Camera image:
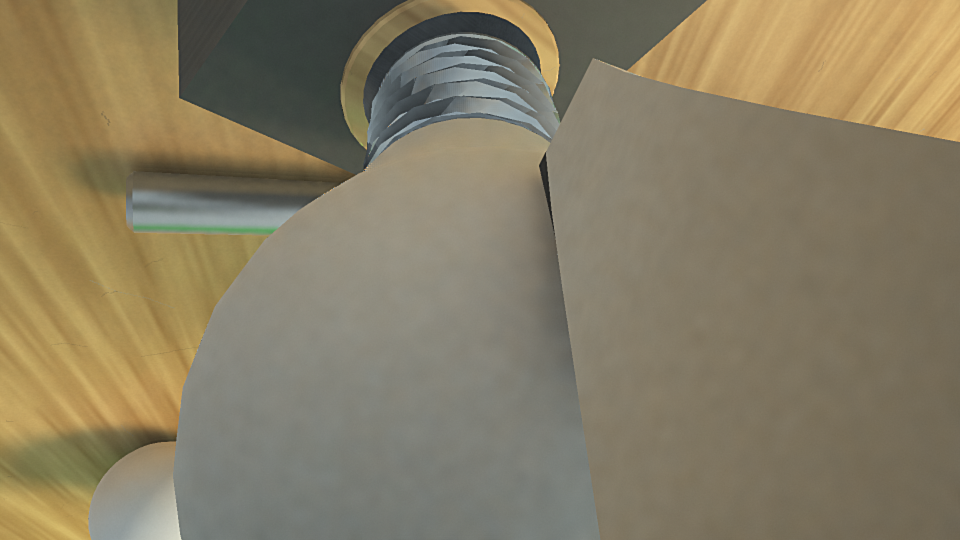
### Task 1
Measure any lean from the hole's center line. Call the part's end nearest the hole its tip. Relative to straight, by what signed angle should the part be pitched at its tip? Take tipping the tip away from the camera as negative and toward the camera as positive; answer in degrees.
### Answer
+18.7°
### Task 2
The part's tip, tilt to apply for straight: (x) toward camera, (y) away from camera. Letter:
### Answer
x
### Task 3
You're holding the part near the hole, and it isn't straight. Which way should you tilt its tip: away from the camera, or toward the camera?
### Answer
toward
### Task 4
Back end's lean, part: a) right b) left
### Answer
b
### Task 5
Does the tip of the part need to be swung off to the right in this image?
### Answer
No.
